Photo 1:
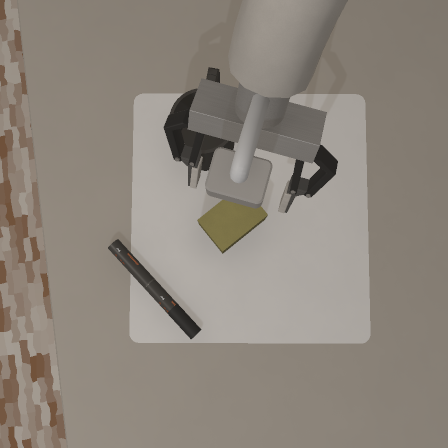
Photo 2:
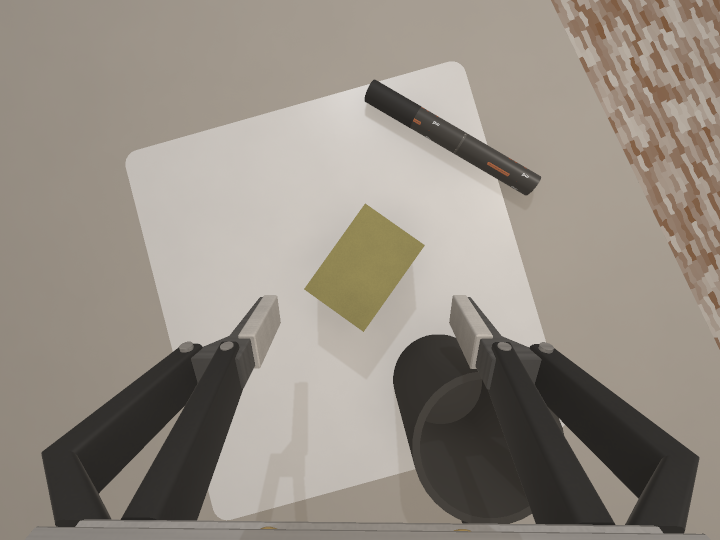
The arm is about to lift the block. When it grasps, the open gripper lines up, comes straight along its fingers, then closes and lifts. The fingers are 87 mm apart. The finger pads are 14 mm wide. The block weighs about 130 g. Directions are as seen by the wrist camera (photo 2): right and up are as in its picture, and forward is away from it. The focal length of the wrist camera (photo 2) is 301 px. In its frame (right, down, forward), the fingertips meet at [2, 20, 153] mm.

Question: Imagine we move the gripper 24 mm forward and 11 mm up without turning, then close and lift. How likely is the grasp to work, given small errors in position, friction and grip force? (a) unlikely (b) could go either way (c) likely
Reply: a
